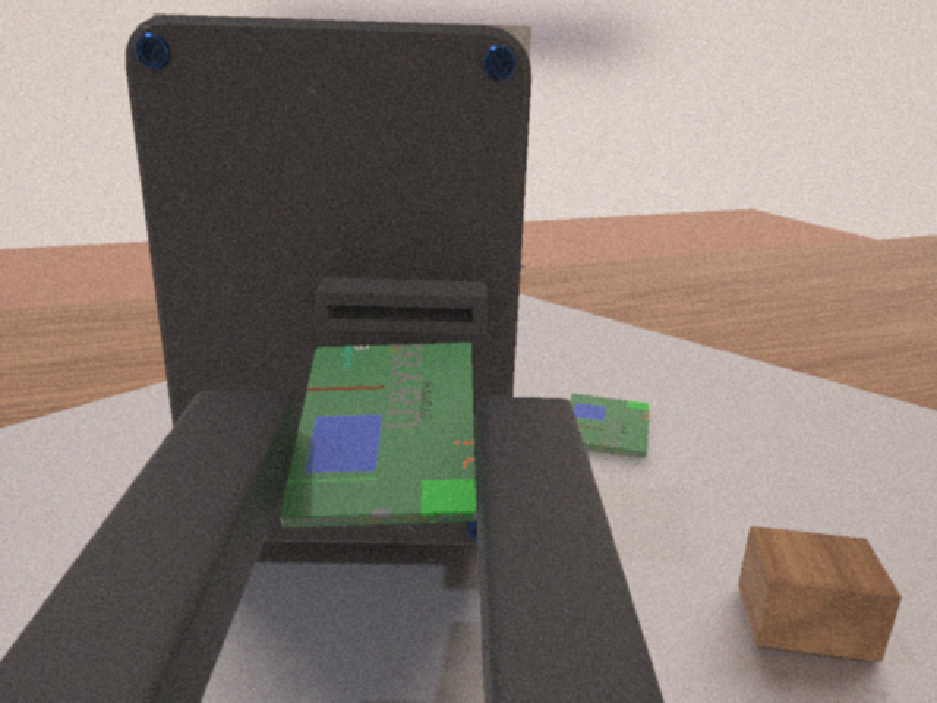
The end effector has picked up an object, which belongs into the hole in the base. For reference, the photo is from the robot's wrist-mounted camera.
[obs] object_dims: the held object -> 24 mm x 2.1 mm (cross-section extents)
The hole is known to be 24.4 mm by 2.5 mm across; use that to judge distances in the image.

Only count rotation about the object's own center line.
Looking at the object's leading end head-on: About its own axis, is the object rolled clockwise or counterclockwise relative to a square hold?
clockwise

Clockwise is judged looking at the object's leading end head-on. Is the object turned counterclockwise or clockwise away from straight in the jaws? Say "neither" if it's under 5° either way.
neither
